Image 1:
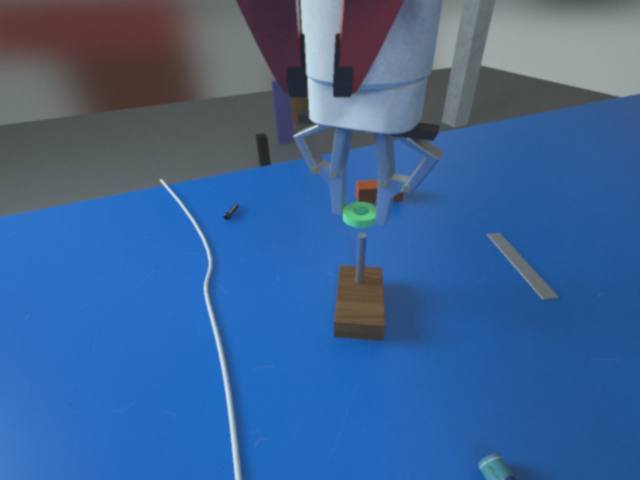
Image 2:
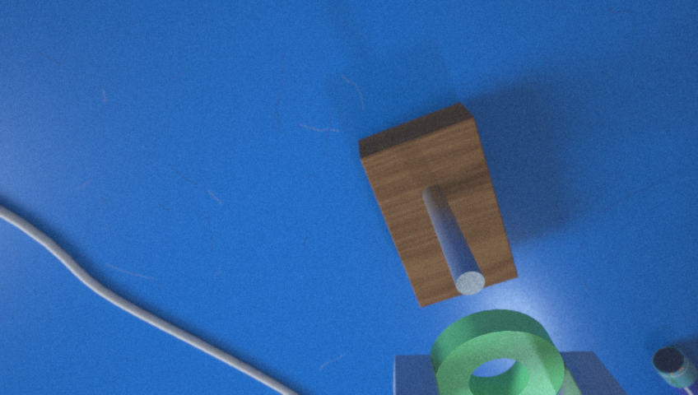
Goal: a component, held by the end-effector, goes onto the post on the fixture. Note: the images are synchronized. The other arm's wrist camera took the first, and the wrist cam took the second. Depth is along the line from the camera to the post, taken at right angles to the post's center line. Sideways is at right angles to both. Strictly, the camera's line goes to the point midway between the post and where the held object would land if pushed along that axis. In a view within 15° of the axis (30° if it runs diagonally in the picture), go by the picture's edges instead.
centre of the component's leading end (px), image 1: (360, 218)
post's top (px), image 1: (362, 235)
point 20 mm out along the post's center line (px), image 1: (363, 214)
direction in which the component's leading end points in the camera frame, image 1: [0.03, 0.80, 0.60]
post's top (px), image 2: (470, 283)
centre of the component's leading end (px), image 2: (489, 356)
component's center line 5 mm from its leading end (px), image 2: (496, 374)
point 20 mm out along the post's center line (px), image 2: (494, 341)
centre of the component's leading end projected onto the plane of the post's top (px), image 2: (467, 299)
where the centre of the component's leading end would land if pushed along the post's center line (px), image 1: (359, 238)
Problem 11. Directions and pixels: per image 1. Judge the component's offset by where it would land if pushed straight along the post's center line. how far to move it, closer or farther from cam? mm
farther, 4.7 mm
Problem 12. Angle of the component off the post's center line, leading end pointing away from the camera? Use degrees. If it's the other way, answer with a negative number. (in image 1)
0.0
